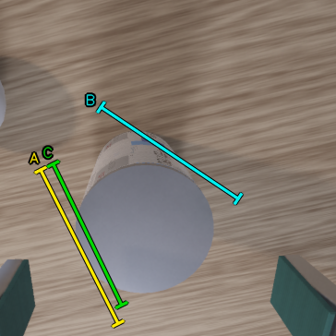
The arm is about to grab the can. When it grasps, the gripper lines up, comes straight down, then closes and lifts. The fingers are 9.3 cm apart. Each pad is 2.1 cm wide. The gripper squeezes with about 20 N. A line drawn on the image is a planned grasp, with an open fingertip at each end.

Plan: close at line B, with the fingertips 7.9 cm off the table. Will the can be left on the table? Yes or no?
Yes
